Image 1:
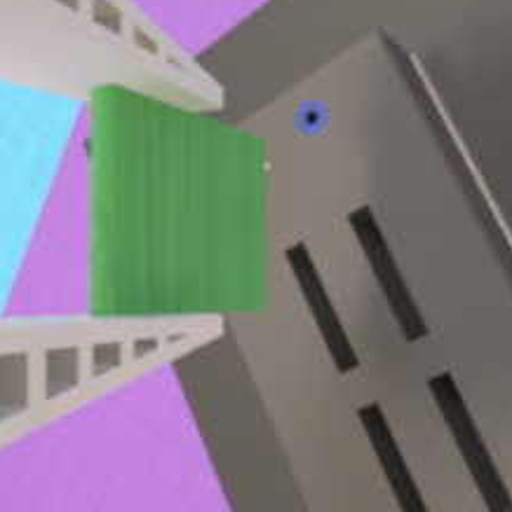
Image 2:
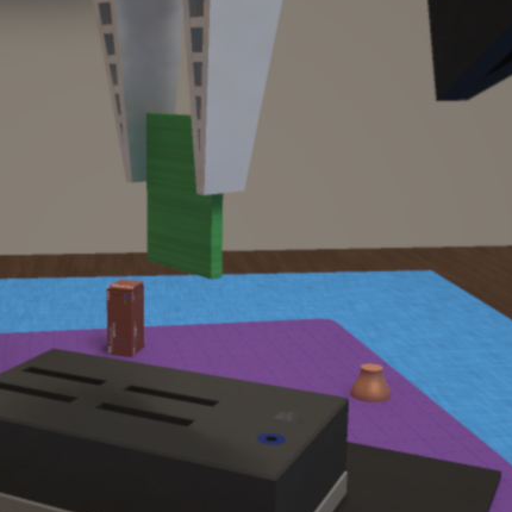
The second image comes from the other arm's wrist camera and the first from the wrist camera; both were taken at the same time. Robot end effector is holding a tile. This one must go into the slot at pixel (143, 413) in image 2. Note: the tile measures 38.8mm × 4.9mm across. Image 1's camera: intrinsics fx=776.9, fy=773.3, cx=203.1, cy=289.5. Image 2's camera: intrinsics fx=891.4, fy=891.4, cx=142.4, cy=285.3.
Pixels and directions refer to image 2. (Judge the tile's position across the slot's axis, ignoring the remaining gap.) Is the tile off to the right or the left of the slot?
It's off to the right.
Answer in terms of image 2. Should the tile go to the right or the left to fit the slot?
It should go to the left.
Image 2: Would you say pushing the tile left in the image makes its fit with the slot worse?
No
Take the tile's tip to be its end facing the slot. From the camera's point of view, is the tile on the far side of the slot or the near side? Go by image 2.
The near side
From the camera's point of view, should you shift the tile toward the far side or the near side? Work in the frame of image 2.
The far side
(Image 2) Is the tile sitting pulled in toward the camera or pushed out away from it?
Pulled in toward the camera, 1 mm.
